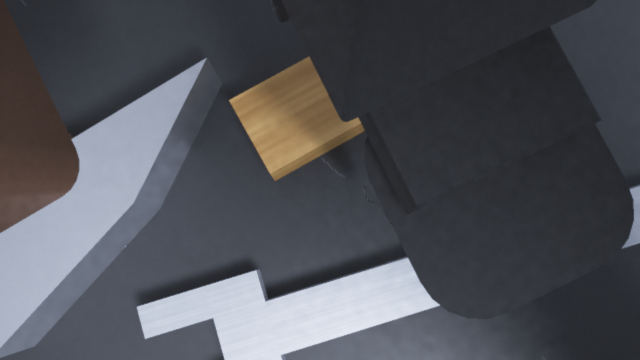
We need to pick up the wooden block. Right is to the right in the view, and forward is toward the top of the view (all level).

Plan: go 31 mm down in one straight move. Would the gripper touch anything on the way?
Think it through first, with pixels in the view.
Path of the gripper's tip: [326, 102] to [325, 122]
Height above the table: 25 mm to -6 mm
After 26 mm, a finger hits the table at [281, 40].
Answer: Yes
